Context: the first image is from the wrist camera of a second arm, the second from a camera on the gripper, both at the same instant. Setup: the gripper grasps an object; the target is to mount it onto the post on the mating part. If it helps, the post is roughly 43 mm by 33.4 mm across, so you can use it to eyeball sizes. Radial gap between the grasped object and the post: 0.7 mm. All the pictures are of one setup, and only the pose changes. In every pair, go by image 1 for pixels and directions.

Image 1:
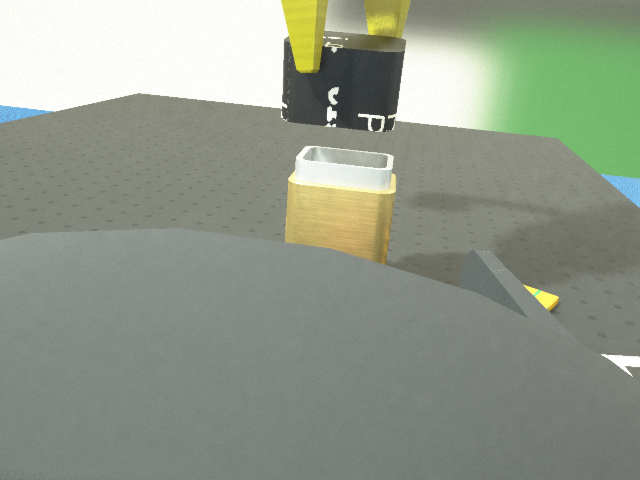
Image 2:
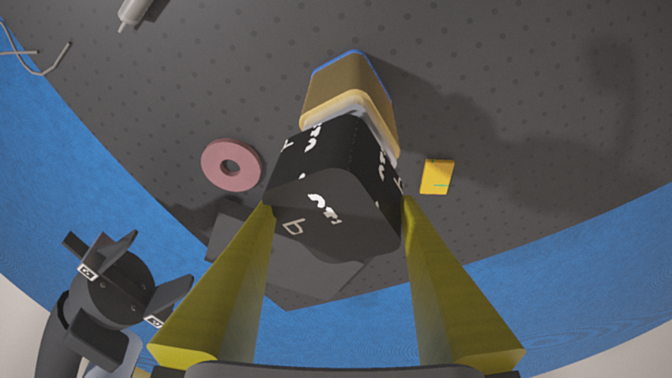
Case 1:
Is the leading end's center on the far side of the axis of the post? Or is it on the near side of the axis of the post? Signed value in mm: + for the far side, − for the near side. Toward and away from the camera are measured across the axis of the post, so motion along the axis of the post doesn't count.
0
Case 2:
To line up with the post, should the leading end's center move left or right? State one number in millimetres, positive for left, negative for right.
-4
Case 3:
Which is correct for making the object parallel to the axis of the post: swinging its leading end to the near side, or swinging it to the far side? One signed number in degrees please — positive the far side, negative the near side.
-7
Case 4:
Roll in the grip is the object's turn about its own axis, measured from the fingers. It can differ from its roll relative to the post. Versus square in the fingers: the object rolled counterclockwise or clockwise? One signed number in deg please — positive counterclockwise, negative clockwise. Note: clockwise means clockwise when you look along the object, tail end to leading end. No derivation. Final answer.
31

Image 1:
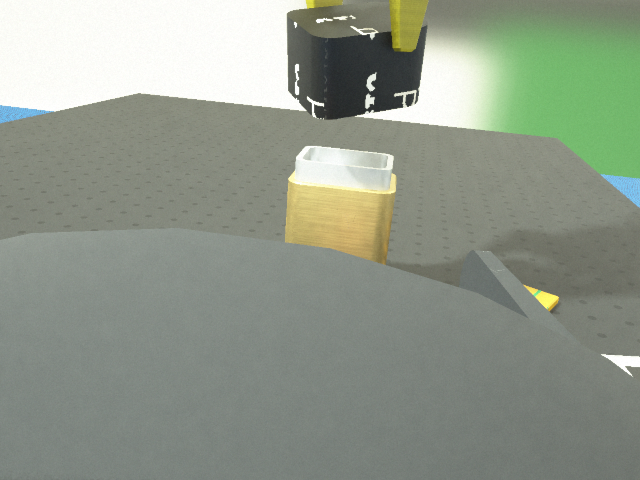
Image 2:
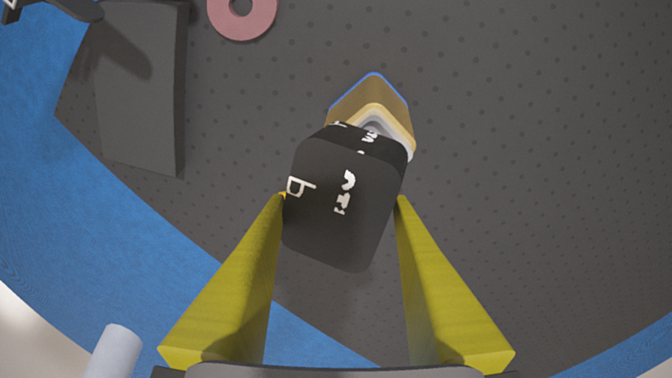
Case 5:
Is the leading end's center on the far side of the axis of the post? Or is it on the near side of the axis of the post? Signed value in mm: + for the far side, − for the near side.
-6
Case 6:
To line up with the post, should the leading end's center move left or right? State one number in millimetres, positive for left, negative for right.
0
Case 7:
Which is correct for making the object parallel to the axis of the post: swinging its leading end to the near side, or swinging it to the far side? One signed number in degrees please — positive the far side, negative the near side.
-16
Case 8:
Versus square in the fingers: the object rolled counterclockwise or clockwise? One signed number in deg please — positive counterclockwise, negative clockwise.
-15

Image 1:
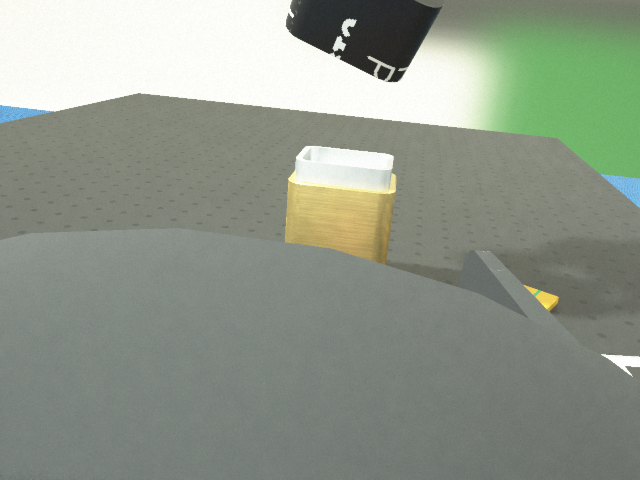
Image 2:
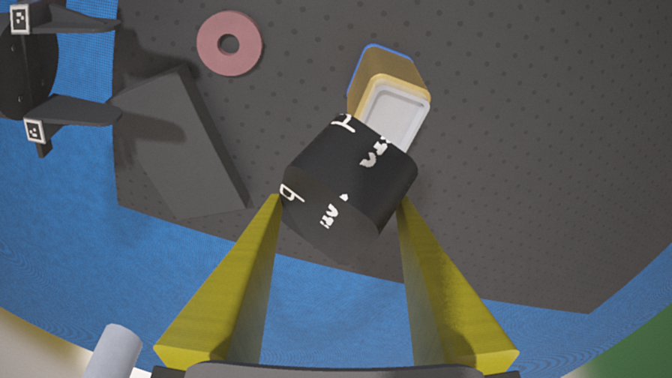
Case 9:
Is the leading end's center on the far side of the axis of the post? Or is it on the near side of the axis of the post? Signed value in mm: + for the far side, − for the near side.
-20
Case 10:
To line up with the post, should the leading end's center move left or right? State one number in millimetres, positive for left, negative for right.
-3
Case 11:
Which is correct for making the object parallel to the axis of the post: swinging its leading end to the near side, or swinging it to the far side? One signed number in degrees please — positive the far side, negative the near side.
-29
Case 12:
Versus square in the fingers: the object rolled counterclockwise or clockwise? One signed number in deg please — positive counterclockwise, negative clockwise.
-17

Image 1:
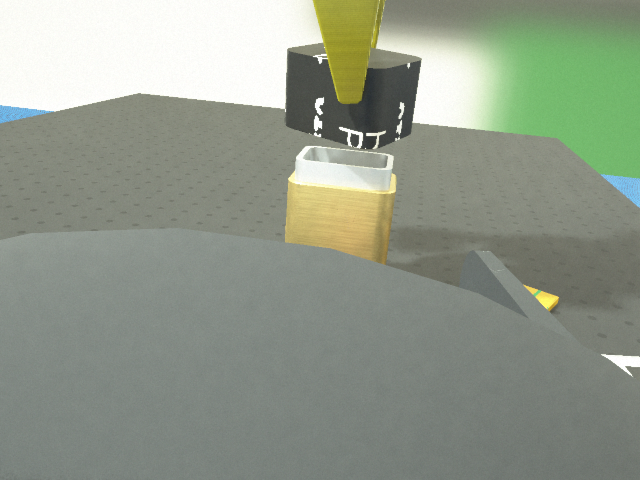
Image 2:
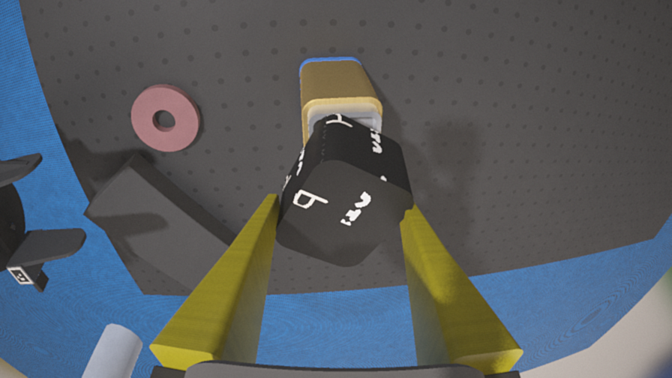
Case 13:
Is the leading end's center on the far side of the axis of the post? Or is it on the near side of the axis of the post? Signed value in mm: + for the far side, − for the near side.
-3
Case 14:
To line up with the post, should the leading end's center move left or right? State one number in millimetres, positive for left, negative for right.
-1
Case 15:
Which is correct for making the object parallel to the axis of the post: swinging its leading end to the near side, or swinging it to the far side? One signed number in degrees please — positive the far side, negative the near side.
-7
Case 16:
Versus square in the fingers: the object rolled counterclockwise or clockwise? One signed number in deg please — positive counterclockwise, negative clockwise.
-29

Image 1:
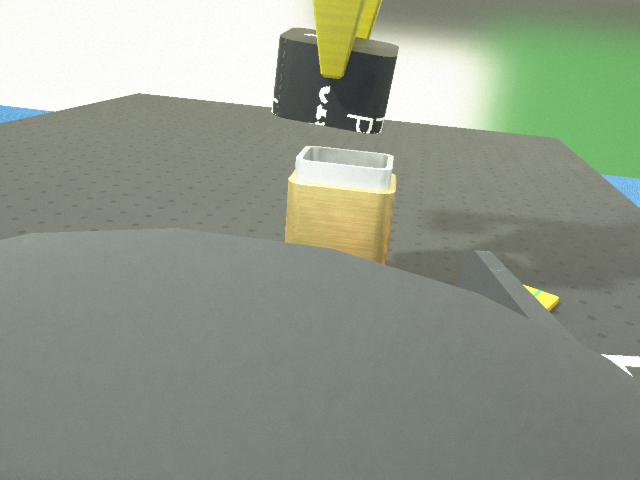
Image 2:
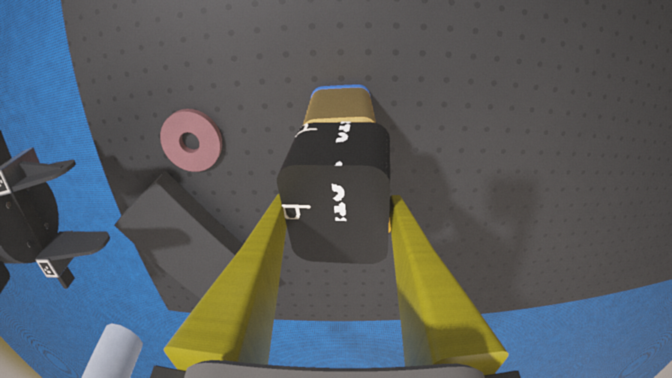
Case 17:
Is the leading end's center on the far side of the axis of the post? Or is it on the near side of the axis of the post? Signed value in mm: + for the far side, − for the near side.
4
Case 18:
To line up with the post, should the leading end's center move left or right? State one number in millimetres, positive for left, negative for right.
-9
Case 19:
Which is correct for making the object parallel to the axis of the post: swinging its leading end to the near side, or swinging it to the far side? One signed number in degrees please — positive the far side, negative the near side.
-7
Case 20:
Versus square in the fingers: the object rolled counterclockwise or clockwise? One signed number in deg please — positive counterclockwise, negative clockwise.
4
